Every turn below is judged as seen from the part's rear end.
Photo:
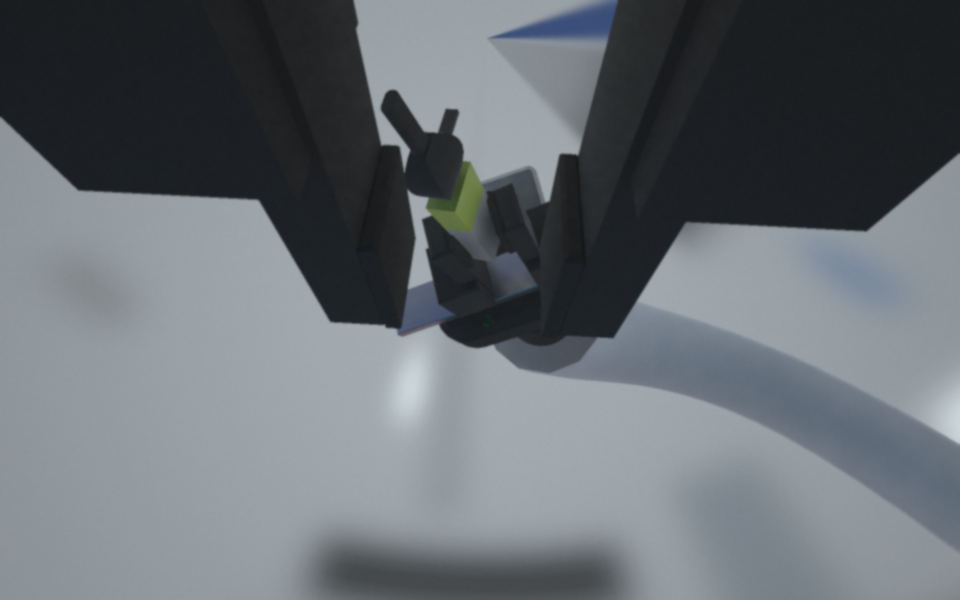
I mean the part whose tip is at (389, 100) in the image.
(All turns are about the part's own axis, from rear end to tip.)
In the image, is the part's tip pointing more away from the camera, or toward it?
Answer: toward
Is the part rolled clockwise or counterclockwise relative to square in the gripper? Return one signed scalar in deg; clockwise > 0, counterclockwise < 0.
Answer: -30.5
